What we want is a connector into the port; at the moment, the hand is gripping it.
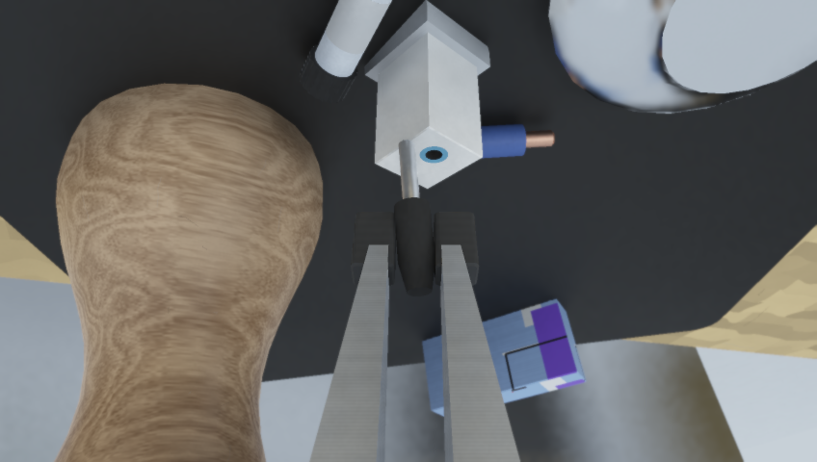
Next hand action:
Tilt the connector's tail end 5° left, pivoting on its tip. Move the connector 0.69 cm right and 0.73 cm away from the camera. Then guide it straight in.
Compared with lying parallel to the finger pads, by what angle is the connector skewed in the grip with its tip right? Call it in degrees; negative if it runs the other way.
-5
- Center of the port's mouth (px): (433, 154)
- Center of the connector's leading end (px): (406, 142)
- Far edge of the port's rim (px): (433, 159)
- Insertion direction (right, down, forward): [0.00, -0.89, 0.45]
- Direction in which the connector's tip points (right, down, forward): [-0.08, -0.89, 0.45]
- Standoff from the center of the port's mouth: 0.15 cm
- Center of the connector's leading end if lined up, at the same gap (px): (433, 159)
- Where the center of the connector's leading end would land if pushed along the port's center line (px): (406, 137)
